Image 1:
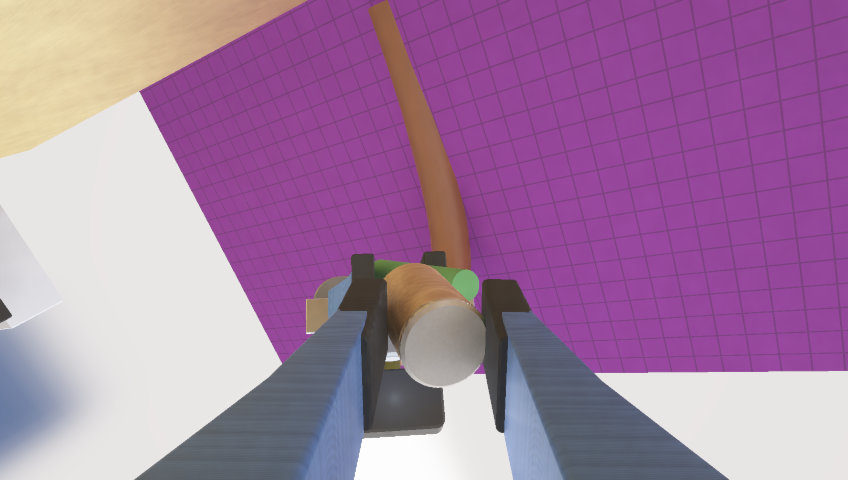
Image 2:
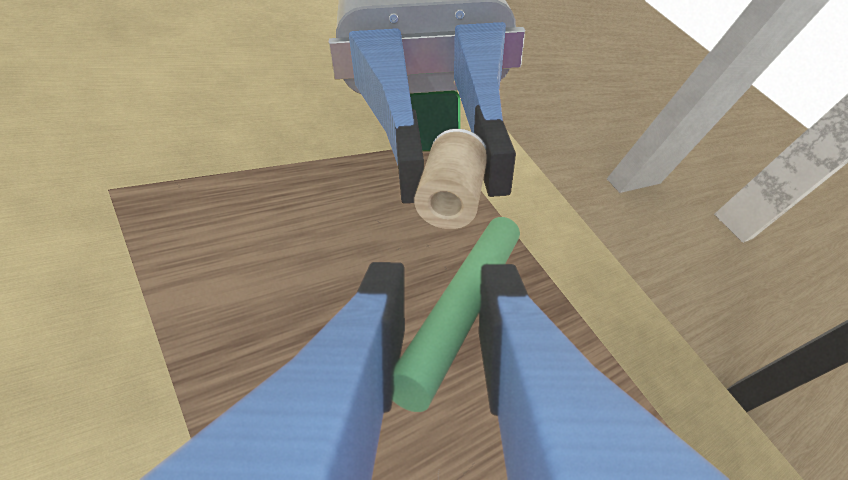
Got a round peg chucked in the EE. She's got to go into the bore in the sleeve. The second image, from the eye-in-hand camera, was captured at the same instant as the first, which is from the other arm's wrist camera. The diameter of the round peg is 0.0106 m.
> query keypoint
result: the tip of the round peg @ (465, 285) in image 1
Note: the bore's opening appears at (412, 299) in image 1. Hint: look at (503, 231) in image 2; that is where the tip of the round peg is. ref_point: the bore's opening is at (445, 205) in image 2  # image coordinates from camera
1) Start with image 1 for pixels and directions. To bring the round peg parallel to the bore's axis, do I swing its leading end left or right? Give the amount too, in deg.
13 deg left
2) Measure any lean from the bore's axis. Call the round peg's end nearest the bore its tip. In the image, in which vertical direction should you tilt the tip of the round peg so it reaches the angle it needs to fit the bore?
Down
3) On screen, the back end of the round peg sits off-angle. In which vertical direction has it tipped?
Down
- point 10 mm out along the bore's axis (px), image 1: (404, 288)
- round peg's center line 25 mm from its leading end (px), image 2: (478, 273)
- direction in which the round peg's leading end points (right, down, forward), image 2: [0.41, -0.49, 0.77]
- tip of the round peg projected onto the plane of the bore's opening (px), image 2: (506, 209)
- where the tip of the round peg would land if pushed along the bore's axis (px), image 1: (478, 297)
